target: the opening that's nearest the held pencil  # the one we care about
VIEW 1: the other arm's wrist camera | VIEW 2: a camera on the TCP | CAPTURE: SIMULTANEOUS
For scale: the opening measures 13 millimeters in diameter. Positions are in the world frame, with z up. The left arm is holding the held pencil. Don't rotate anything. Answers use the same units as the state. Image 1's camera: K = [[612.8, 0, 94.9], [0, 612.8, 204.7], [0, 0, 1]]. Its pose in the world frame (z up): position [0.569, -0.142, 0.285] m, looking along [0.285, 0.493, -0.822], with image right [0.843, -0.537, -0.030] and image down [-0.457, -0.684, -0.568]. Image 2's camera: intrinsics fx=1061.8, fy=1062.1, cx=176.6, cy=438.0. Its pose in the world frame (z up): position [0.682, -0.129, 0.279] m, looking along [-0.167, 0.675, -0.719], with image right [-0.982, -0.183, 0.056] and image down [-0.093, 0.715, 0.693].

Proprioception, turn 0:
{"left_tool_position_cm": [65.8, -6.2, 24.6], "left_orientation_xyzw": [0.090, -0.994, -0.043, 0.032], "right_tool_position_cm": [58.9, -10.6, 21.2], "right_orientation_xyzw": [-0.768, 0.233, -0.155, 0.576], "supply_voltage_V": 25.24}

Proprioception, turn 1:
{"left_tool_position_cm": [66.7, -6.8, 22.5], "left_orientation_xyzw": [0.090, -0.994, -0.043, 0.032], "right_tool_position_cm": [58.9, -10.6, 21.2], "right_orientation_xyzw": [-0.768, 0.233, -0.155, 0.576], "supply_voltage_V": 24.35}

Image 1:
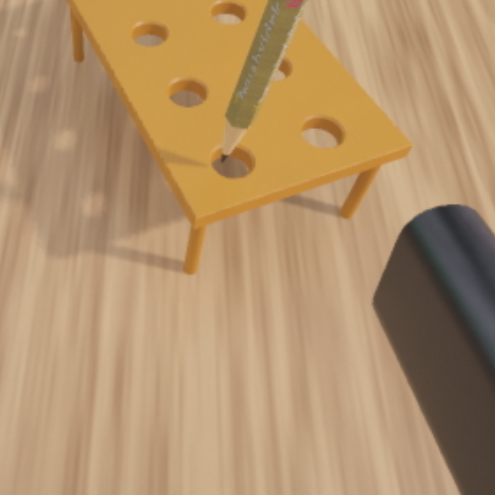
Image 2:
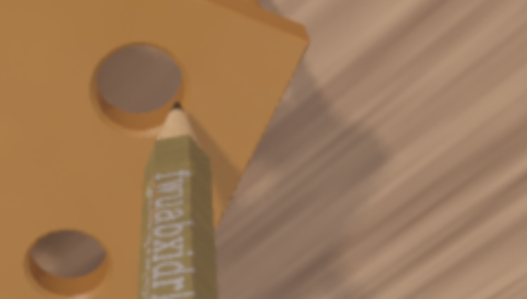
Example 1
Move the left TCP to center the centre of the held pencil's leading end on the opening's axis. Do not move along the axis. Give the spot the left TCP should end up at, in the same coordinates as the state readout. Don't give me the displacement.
[67.2, -6.7, 22.5]
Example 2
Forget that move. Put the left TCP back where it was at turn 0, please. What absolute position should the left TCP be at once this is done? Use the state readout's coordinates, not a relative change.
[65.8, -6.2, 24.6]
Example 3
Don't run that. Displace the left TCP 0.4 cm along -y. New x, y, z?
[66.7, -7.2, 22.5]
